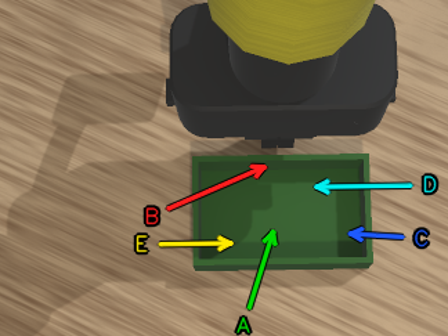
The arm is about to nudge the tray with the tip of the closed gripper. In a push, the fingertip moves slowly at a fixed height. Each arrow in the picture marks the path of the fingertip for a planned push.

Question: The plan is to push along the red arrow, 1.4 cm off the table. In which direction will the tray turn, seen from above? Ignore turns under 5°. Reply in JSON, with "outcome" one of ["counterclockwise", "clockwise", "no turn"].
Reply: {"outcome": "clockwise"}
